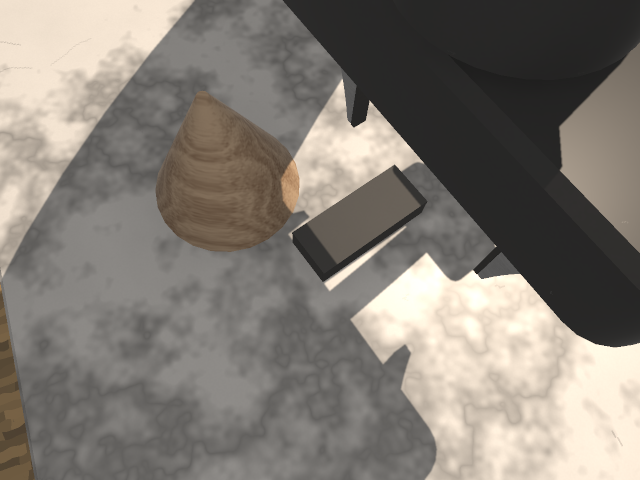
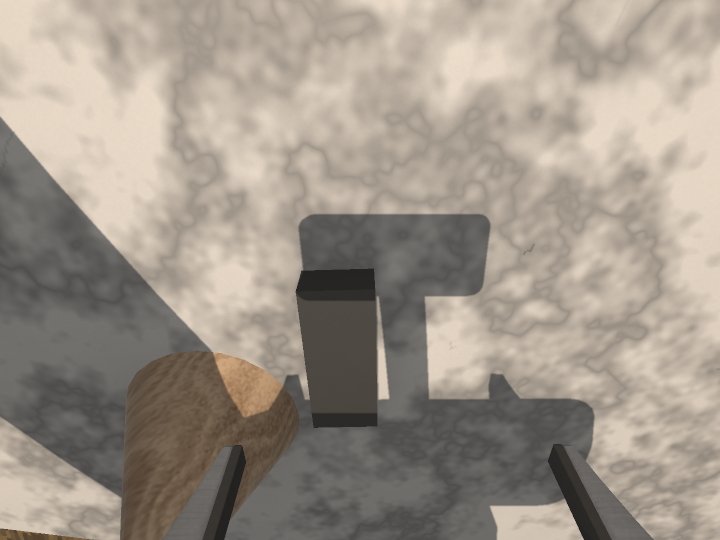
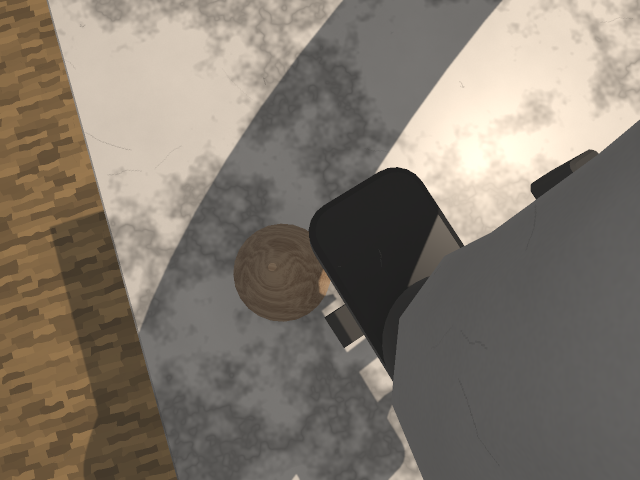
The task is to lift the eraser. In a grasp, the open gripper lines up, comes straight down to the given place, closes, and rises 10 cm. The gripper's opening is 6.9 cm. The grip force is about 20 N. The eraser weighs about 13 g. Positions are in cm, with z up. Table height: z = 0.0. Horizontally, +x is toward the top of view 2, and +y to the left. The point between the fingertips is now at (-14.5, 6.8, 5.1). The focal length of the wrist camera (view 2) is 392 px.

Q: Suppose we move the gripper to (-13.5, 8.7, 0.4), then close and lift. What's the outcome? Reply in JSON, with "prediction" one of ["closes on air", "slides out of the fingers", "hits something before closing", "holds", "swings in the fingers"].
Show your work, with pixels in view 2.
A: Open fingertips: (217, 302) and (434, 301)
Their height above the table: 0.4 cm
Way in: clear.
The fingers overlap it by 0.8 cm from their tips.
Width at the pads: 2.3 cm
Once gripped, the pads press on it about 5° from head-on.
Weight: about 13 g
Center of mass: (341, 353), 1.9 cm horizontally from the middle of where it's gripped
The pads can hold that.
Answer: {"prediction": "holds"}

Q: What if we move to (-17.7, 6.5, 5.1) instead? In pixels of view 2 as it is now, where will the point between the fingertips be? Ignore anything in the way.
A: (403, 530)

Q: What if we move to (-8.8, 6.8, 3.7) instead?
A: (404, 185)

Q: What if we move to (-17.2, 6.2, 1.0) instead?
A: (401, 399)

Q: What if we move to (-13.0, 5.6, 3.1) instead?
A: (441, 342)

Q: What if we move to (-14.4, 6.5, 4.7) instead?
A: (411, 433)

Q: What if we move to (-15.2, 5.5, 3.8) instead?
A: (439, 424)

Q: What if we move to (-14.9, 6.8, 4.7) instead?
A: (394, 447)
